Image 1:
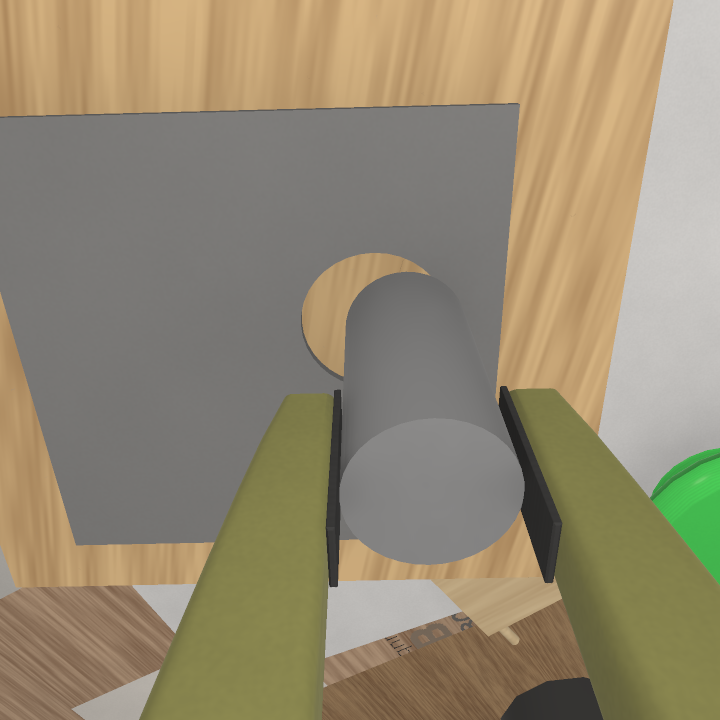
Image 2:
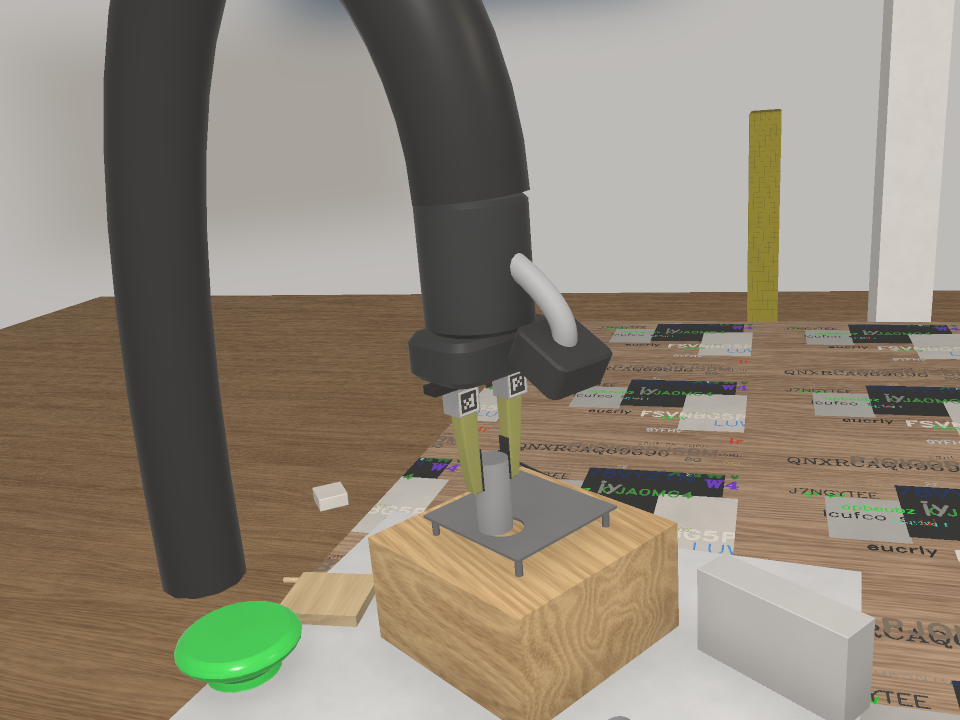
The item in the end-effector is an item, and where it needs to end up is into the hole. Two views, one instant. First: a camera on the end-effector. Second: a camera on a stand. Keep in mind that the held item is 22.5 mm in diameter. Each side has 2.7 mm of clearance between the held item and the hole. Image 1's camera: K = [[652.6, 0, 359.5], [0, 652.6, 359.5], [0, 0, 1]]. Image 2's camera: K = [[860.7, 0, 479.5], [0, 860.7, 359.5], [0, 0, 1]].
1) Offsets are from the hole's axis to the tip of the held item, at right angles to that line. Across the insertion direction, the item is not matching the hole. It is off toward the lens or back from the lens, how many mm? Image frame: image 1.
Back from the lens, 1 mm.
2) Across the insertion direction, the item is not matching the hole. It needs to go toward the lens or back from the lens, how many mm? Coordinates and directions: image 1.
Toward the lens, 1 mm.
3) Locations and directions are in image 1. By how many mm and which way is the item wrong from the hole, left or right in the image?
6 mm right
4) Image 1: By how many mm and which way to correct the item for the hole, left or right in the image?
6 mm left
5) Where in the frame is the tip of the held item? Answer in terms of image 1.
(405, 328)
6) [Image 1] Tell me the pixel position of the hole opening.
(374, 323)
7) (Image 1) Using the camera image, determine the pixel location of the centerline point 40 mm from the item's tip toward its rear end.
(425, 455)
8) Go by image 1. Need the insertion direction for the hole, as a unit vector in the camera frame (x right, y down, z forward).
[0.00, -0.46, 0.89]
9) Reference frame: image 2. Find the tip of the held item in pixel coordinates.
(495, 527)
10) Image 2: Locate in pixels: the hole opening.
(502, 526)
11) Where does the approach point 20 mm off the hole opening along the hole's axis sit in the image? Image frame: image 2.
(500, 498)
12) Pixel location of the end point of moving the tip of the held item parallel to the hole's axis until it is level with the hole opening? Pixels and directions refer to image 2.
(496, 529)
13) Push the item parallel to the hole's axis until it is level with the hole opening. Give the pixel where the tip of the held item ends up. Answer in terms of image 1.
(404, 325)
